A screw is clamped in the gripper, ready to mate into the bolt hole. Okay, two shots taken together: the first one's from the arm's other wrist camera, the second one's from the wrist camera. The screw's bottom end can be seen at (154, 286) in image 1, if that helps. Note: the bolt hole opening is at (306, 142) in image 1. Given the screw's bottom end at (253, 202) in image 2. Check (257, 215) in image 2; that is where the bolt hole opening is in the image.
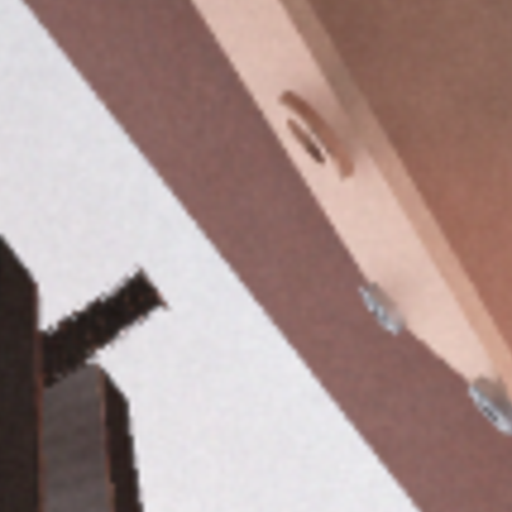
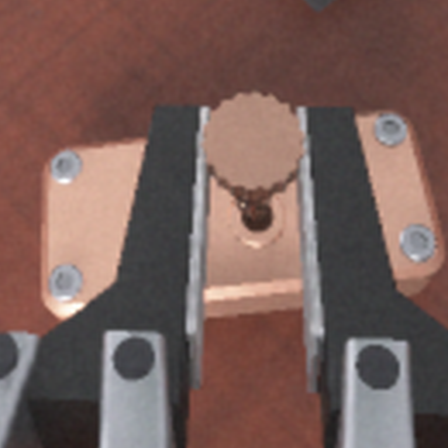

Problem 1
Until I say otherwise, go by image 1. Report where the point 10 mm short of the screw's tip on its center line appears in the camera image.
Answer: (77, 338)
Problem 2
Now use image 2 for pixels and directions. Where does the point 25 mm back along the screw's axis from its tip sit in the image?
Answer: (253, 145)
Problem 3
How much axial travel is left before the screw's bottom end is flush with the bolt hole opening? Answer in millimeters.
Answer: 23 mm
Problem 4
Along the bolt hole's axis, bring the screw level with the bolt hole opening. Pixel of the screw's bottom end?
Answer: (255, 237)
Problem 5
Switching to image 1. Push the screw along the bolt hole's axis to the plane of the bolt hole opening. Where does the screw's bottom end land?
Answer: (328, 161)
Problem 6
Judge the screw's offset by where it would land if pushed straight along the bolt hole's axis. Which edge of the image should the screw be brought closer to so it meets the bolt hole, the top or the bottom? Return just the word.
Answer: top
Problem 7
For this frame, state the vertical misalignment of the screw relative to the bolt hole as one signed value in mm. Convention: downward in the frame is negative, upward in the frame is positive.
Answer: -3 mm
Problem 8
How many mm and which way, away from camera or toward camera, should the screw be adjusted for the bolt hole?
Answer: 3 mm away from the camera.
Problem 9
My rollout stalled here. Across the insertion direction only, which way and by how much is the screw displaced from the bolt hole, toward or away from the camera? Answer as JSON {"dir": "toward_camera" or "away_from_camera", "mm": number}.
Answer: {"dir": "toward_camera", "mm": 3}
